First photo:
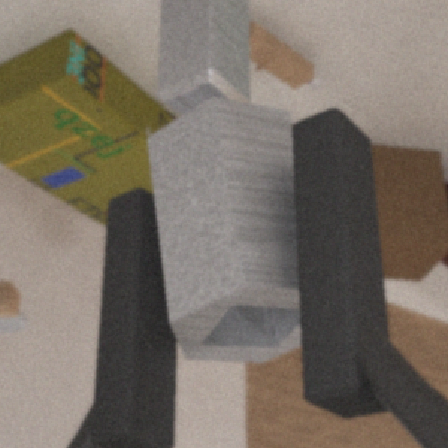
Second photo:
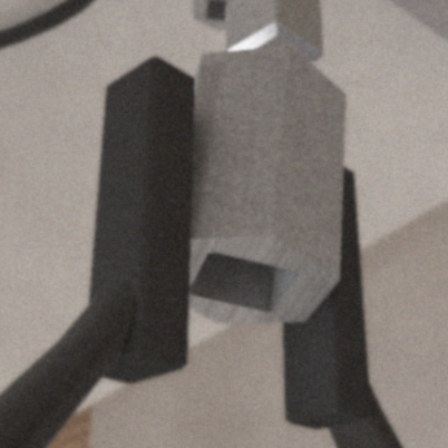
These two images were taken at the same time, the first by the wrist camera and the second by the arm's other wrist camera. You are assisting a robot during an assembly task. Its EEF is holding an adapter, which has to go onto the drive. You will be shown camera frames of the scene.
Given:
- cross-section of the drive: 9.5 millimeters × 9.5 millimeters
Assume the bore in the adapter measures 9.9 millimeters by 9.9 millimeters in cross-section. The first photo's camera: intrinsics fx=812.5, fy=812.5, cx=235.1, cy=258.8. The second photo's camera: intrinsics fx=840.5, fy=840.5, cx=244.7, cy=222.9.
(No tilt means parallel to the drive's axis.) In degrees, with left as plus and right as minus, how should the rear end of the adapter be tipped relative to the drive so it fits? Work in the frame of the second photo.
-5°
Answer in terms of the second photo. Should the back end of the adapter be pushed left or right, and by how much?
Right, 5°
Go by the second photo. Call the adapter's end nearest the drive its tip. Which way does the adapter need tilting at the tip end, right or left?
Left
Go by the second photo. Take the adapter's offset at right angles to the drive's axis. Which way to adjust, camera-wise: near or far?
Far.
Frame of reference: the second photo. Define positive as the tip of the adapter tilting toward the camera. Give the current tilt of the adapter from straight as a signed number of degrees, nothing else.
-8
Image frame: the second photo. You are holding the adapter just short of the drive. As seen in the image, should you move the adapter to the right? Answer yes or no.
Yes
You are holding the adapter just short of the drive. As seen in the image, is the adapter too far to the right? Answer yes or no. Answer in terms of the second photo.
No
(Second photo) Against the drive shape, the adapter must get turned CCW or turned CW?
CW
